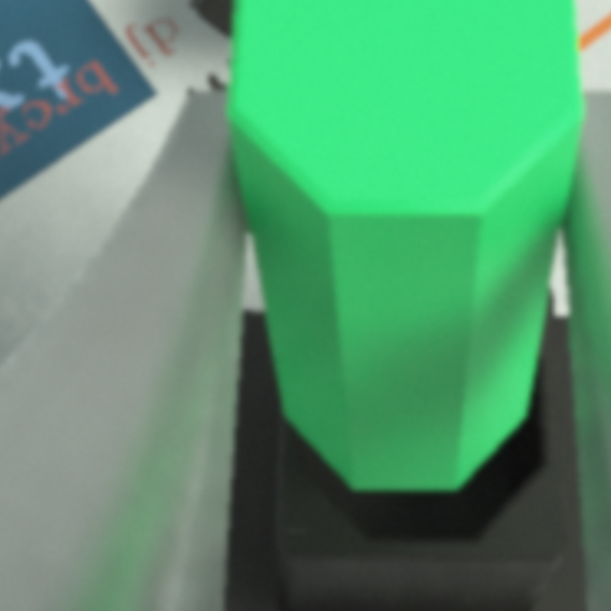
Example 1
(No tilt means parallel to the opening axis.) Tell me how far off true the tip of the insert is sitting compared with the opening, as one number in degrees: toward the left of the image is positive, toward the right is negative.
-3.1°
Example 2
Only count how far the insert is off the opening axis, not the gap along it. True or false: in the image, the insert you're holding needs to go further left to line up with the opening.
False
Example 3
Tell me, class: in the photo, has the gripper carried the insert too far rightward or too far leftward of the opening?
It has carried it too far leftward.
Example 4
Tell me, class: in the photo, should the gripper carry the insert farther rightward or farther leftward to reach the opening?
It should carry it farther rightward.
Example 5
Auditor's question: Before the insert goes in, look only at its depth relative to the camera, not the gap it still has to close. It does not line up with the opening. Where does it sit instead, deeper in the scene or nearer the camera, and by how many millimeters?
Nearer the camera, 0.7 mm
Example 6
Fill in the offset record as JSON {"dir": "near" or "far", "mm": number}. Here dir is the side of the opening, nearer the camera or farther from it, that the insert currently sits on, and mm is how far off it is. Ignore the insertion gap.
{"dir": "near", "mm": 0.7}
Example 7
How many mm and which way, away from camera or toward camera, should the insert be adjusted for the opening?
0.7 mm away from the camera.
